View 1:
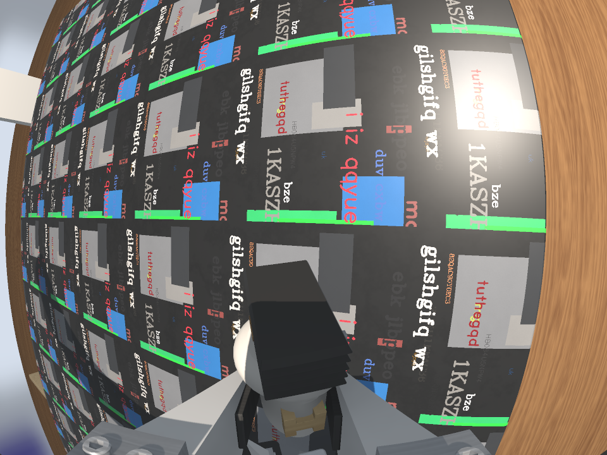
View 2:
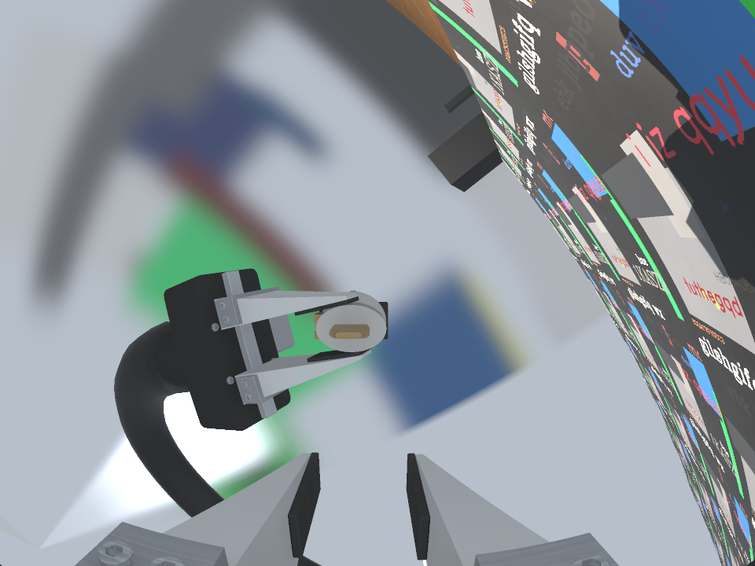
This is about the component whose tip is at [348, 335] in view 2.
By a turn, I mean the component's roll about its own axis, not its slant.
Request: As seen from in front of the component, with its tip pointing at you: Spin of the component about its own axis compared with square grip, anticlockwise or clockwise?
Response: clockwise
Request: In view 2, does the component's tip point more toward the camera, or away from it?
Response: toward
